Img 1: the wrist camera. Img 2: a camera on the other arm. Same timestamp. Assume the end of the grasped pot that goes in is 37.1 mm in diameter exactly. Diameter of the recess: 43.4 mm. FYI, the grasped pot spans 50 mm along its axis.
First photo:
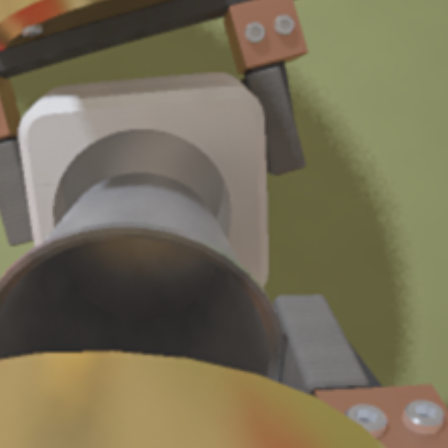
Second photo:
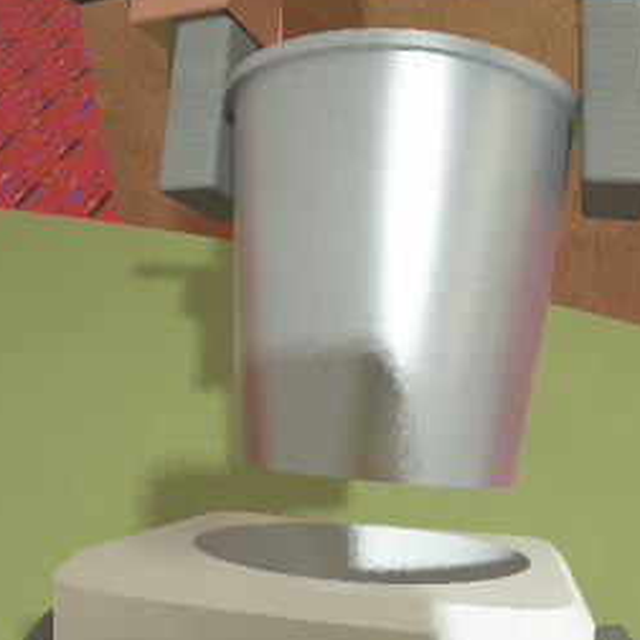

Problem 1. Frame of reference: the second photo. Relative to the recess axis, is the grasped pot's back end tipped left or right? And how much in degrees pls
Right, 1°
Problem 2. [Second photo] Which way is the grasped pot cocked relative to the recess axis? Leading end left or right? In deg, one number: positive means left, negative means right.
+1
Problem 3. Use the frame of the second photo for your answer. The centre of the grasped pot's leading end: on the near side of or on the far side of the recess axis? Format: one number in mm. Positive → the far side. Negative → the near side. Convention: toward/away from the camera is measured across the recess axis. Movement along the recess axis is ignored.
+4.4
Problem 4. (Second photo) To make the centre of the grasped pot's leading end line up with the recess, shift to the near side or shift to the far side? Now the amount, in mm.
Near side, 4.4 mm
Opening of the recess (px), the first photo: (141, 217)
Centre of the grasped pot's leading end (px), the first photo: (141, 250)
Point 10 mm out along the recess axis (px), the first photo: (141, 232)
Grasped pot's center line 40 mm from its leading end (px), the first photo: (131, 341)
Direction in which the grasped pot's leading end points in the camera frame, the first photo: [0.07, -0.28, 0.96]
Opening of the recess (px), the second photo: (362, 548)
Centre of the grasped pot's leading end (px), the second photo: (375, 470)
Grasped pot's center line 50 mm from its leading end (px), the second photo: (404, 110)
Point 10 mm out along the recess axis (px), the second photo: (367, 470)
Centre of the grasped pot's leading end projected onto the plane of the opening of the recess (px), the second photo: (370, 543)
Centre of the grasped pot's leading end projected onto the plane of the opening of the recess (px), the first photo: (141, 234)
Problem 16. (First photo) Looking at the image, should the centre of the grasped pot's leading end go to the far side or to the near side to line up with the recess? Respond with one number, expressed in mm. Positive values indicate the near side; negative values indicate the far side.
+4.6
